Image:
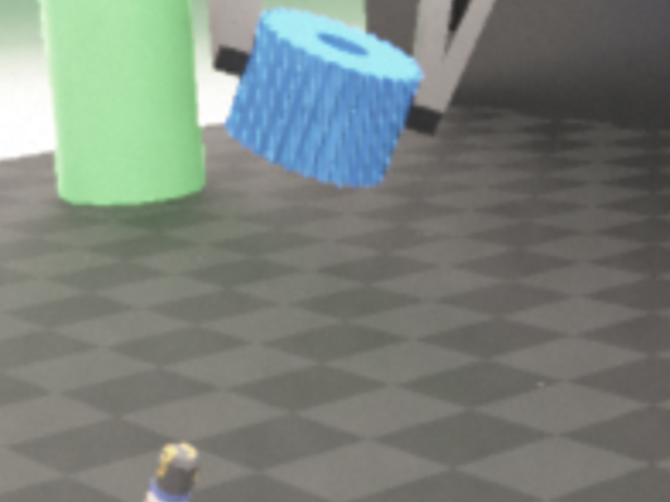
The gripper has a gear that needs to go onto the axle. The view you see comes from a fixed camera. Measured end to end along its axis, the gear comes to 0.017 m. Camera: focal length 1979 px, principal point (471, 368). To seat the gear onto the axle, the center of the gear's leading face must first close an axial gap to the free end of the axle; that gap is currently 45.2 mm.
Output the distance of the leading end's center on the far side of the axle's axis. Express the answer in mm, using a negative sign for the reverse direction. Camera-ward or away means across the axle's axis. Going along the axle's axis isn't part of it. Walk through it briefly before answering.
Leading end at (304, 149), axle at (183, 451)
Gap along the axis ≈ 45.2 mm
Pushed straight on, it lands at (221, 401)
Its miss has a component of 59.2 px farther from the camera
Scale that way ≈ 3.56 px/mm
Offset = 59.2 / 3.56 = 16.6 mm
Answer: 16.6
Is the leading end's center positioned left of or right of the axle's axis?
right
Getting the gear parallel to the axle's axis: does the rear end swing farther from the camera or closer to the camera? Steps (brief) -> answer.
If it were straight, the gear would be seen about 66° from end-on
It's seen about 73° from end-on
Its rear end leans 73 - 66 = 7° farther from the camera, so its leading end points closer to the camera
Answer: closer
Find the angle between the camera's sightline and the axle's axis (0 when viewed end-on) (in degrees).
56
